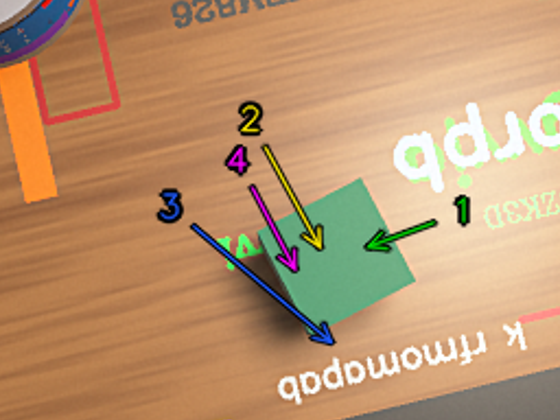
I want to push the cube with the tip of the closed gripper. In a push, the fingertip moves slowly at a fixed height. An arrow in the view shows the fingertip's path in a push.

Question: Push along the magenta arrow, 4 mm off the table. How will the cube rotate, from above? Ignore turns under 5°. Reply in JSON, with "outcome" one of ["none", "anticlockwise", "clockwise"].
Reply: {"outcome": "anticlockwise"}

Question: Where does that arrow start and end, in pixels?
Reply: From (252, 187) to (294, 268)
